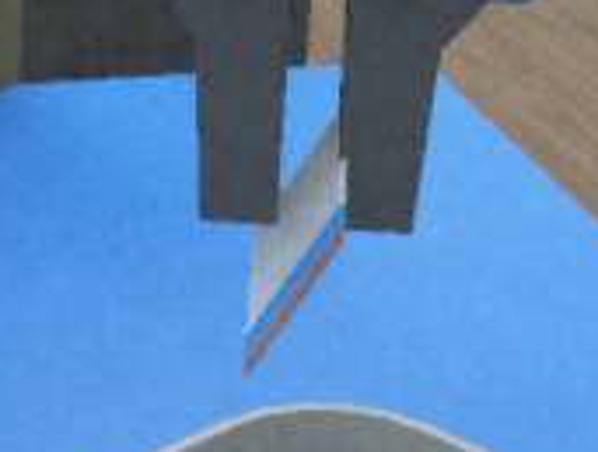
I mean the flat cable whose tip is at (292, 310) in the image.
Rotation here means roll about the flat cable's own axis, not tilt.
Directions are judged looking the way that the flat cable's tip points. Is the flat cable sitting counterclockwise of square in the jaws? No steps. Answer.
yes
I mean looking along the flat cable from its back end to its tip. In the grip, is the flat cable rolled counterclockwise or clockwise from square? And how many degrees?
28° counterclockwise
